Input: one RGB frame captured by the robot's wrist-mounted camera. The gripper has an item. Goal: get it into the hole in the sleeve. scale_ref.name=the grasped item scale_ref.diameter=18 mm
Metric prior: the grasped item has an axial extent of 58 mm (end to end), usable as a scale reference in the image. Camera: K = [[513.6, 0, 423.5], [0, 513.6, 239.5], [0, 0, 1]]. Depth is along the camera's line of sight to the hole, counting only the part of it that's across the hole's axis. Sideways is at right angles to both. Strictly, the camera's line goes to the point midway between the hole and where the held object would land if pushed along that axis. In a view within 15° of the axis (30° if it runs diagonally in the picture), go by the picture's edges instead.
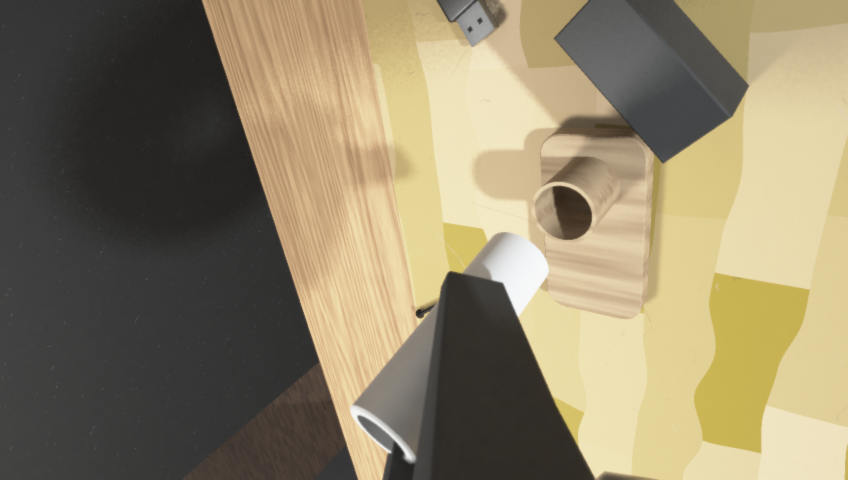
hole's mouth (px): (562, 213)
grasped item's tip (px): (517, 258)
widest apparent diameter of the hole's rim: 60 px
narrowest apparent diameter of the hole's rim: 51 px
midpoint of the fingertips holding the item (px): (451, 322)
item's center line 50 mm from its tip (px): (404, 405)
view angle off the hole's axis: 33 degrees
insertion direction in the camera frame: [0.57, -0.44, 0.69]
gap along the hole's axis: 43.1 mm
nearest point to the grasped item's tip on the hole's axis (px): (504, 275)
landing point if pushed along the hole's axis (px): (575, 196)
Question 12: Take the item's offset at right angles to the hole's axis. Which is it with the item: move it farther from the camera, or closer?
Move it farther from the camera, 8.1 mm.
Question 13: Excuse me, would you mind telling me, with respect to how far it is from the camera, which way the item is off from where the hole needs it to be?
Too near the camera
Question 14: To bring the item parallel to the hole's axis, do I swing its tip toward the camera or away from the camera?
away
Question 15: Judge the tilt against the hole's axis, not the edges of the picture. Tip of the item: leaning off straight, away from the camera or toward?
Toward
